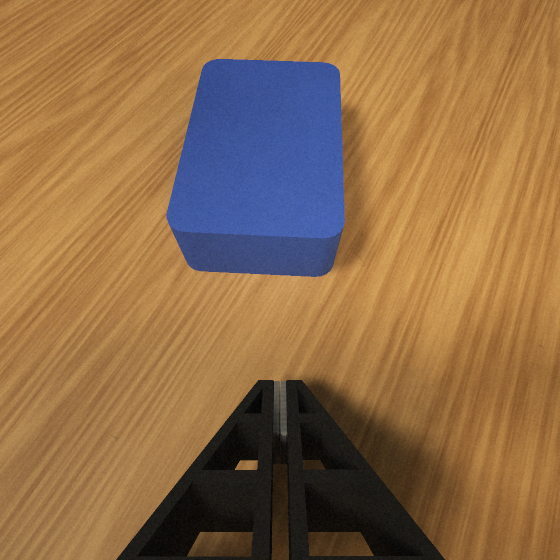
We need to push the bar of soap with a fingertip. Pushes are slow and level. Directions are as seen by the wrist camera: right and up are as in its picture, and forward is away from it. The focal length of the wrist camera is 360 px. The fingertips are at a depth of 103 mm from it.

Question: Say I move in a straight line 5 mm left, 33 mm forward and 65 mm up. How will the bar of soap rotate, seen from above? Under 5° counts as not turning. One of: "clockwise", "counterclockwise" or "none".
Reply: none

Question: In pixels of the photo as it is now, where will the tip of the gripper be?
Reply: (266, 194)

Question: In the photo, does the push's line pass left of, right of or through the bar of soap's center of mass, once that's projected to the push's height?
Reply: Through it

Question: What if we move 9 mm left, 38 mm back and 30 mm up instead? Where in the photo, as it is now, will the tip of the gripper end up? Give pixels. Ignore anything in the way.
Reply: (228, 294)

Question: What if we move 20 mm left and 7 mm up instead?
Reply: (209, 368)
